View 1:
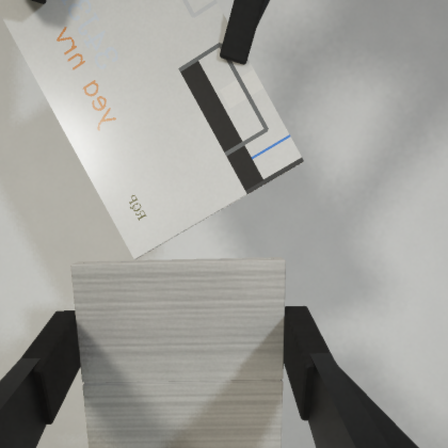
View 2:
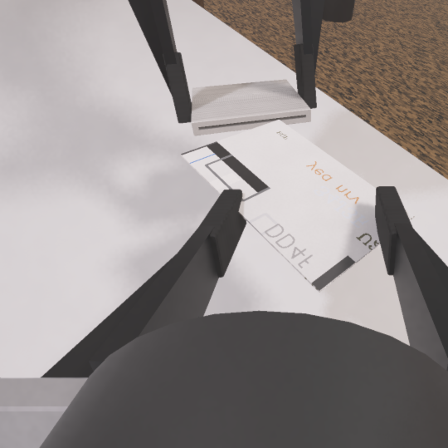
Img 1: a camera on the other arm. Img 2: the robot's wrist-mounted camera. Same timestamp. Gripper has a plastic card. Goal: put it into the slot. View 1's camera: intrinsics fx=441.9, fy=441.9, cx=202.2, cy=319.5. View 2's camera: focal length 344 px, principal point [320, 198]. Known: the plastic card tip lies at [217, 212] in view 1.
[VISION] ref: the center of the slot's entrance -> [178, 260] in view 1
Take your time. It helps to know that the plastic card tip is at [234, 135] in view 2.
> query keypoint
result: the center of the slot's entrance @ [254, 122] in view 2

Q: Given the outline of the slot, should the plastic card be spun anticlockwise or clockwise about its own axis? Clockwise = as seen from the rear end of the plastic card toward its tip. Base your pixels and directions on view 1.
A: anticlockwise

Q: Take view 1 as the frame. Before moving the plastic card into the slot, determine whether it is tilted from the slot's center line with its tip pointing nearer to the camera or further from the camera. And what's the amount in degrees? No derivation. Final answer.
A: nearer, 15 degrees

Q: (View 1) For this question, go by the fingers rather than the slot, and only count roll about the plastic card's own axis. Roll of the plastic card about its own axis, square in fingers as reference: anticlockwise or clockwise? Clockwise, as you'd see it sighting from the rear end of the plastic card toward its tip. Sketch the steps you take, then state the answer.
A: Across its tip, its midline runs from [138, 257] to [299, 164]
Square in the fingers, that would run from [135, 254] to [294, 172]
So it's rolled about 14° clockwise
Answer: clockwise

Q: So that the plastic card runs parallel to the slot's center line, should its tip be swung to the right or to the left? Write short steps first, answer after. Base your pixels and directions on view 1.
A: Tip at [217, 212]
50 mm back along its center line: [131, 55]
If it were straight, that would be at [214, 7]
The difference has a component of 86.1 px to the left
At about 3.77 px/mm, that's 86.1 / 3.77 = 22.8 mm
Its rear end leans asin(22.8 / 50) = 27° that way, so its tip points to the right
Answer: left
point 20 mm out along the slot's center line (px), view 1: [175, 187]
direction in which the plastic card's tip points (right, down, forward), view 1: [0.48, 0.88, 0.00]
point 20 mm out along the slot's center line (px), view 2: [260, 137]
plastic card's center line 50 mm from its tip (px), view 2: [305, 194]
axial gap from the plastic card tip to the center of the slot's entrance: 13.2 mm
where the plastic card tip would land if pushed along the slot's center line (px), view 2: [231, 125]
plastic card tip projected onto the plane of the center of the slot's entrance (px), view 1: [217, 259]

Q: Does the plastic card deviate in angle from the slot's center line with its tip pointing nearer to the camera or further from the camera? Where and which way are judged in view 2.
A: nearer
